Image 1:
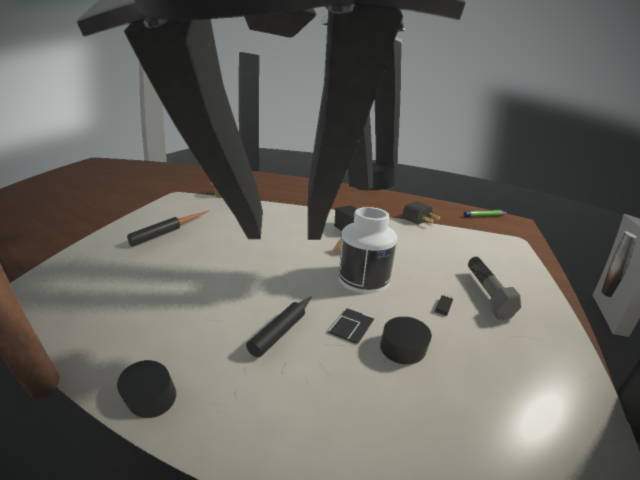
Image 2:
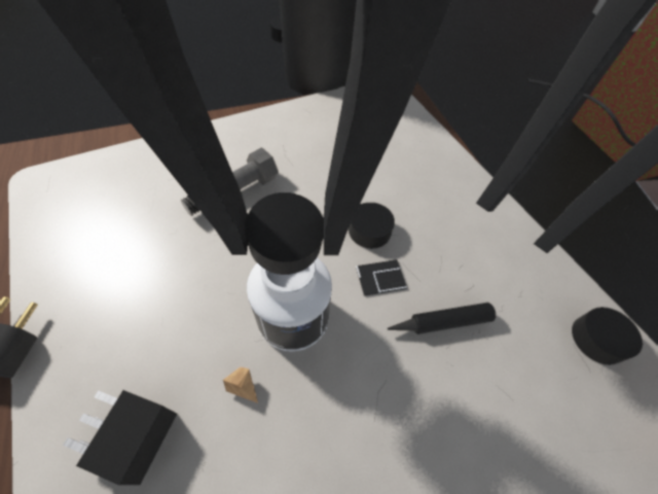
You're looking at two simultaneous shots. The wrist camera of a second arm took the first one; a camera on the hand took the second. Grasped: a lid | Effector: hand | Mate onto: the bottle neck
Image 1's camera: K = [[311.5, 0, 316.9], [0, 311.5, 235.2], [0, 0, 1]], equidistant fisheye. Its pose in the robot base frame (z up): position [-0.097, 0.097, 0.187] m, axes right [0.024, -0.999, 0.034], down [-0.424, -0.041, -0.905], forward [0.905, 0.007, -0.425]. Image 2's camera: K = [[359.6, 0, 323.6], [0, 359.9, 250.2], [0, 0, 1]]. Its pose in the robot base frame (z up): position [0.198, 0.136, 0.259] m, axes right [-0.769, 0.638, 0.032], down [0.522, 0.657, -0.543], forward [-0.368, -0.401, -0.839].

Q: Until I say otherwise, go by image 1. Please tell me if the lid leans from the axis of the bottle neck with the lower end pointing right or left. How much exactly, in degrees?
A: Right, 9°
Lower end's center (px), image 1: (374, 185)
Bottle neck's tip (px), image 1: (372, 213)
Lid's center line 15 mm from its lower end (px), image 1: (373, 167)
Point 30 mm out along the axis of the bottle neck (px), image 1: (375, 178)
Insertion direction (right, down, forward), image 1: [-0.03, 0.90, 0.43]
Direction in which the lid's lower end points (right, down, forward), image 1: [0.12, 0.92, 0.38]
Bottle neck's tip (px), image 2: (288, 267)
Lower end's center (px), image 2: (285, 240)
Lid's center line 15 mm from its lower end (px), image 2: (285, 225)
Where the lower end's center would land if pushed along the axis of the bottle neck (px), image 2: (288, 267)
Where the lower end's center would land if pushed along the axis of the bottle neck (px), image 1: (372, 213)
